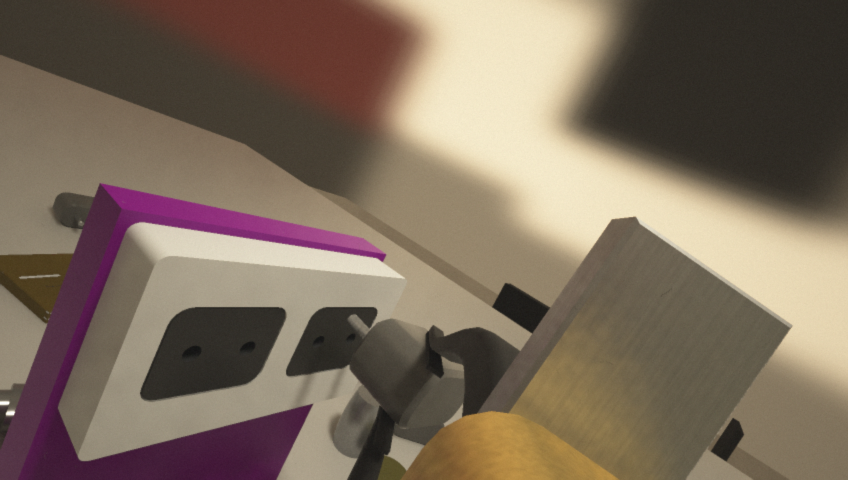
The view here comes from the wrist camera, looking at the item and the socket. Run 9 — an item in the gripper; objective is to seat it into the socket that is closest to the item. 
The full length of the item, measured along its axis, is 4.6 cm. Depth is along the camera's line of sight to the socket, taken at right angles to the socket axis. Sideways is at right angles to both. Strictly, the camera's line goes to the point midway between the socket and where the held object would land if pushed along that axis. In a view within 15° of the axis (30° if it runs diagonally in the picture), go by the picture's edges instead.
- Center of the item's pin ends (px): (364, 321)
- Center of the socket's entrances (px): (335, 340)
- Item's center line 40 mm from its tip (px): (432, 390)
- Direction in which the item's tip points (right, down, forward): [-0.67, -0.50, 0.54]

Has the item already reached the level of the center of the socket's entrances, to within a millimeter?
No
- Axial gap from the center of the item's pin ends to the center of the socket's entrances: 9 mm
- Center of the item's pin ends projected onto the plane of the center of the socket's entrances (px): (350, 310)

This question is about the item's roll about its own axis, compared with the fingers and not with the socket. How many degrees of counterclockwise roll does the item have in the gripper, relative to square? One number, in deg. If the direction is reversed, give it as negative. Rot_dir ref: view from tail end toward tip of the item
0.0

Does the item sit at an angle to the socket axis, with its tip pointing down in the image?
No

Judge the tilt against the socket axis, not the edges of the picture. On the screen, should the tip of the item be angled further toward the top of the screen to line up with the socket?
No

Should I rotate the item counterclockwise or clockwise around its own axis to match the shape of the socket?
Counterclockwise

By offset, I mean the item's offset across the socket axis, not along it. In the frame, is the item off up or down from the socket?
up

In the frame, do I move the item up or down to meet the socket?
down

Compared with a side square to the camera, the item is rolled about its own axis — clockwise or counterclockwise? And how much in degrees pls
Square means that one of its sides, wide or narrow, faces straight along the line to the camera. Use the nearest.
Counterclockwise, 16.8°
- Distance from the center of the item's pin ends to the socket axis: 15 mm
